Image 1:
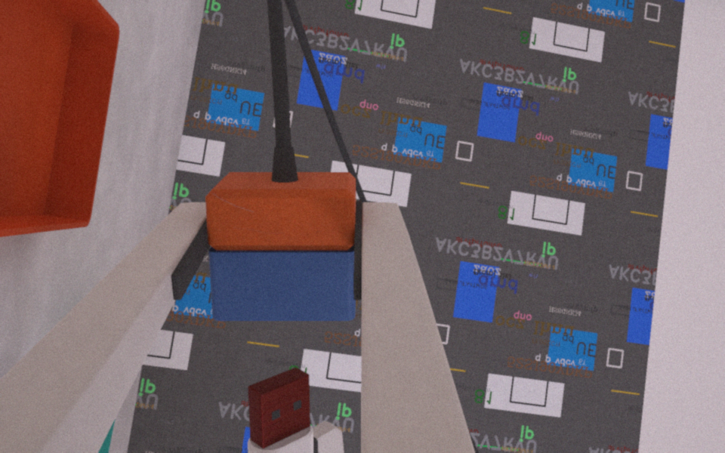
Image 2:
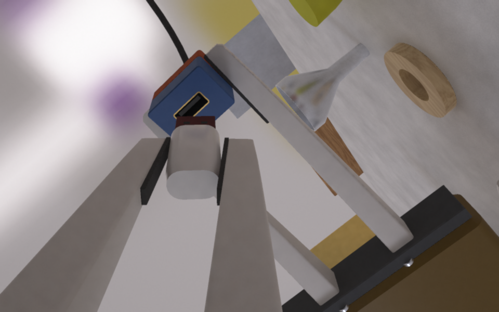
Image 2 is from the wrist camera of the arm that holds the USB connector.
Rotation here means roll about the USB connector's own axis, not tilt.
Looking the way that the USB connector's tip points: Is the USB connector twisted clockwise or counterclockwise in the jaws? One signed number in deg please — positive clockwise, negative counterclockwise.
0
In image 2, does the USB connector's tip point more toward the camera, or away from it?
away
